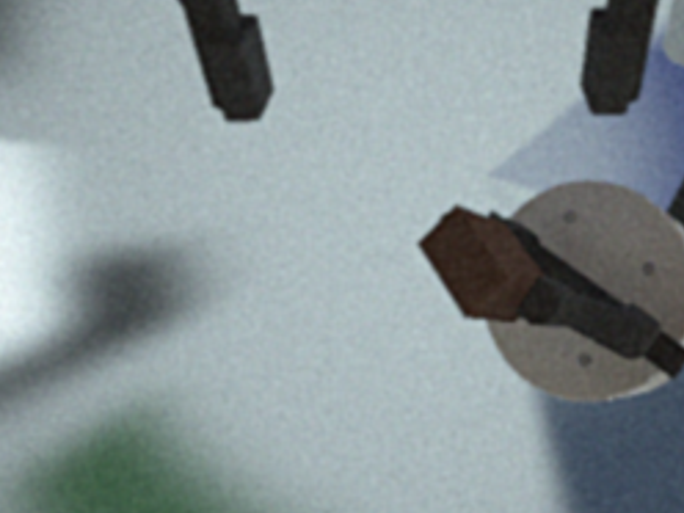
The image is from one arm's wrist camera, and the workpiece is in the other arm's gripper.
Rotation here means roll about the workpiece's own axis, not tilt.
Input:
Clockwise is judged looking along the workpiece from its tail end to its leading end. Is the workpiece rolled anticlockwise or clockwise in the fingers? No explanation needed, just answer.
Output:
Anticlockwise
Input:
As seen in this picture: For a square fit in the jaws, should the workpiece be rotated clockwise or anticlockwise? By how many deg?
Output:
16° anticlockwise
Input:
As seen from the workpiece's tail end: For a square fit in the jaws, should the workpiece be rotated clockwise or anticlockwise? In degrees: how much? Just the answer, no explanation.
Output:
16° clockwise
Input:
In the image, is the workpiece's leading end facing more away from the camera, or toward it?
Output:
Toward
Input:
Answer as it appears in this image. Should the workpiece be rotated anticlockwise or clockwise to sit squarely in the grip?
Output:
Anticlockwise
